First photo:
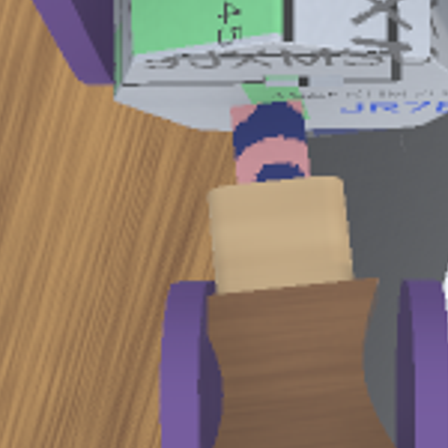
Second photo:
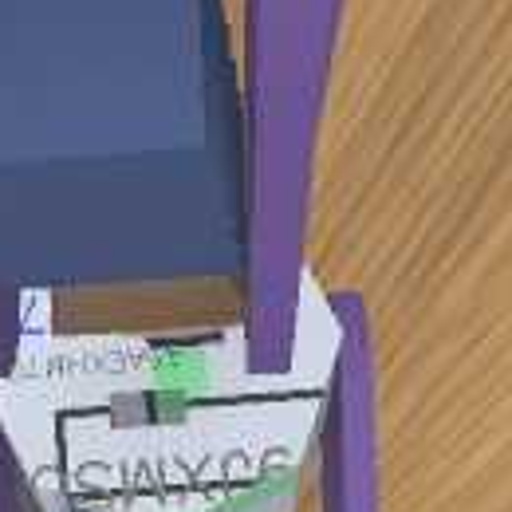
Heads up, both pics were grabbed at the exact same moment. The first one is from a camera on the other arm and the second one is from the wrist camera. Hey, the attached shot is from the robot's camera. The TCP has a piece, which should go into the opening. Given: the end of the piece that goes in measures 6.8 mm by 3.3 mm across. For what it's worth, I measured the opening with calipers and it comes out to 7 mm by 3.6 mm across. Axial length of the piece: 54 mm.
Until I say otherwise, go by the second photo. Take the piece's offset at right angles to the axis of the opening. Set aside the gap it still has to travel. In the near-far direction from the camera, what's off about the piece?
It's too far from the camera.
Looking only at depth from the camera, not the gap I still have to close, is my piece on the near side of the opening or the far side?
It's on the far side.
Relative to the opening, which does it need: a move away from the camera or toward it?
toward
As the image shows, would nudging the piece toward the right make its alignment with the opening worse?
Yes
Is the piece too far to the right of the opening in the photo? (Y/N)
Y
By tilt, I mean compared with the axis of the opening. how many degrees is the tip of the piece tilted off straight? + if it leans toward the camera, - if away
-12°
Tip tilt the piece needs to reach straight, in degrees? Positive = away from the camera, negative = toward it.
-12°
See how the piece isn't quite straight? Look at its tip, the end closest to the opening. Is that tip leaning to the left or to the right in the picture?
Right
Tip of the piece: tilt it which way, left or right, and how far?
7° to the left
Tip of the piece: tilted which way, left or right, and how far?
7° to the right
